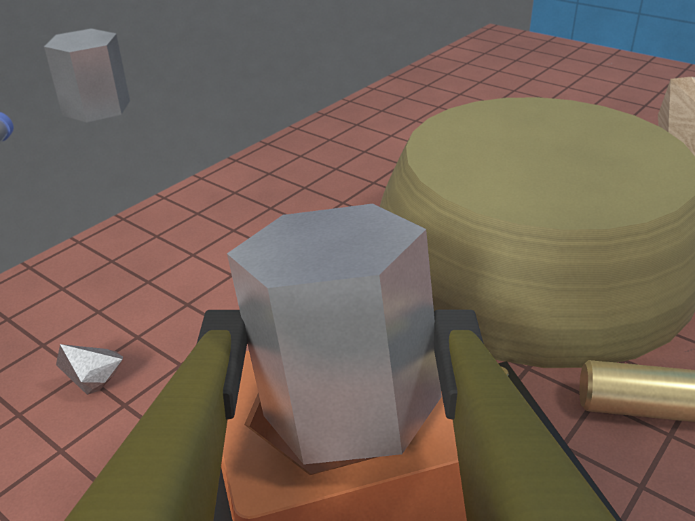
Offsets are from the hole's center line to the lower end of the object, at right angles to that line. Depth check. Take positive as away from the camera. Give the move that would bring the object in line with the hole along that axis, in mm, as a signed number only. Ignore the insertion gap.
+7.5
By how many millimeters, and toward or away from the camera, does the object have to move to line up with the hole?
7.5 mm away from the camera.
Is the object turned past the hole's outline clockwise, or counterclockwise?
clockwise
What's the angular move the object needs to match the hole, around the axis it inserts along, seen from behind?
17 degrees counterclockwise
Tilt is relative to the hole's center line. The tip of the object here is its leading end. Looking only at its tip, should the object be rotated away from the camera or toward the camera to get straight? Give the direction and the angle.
Away from the camera, 10°
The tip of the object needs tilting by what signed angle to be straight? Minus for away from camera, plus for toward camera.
-10°
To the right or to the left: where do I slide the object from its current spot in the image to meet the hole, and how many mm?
To the left, 4.5 mm
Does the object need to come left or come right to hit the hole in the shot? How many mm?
Left, 4.5 mm
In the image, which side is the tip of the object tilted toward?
Right
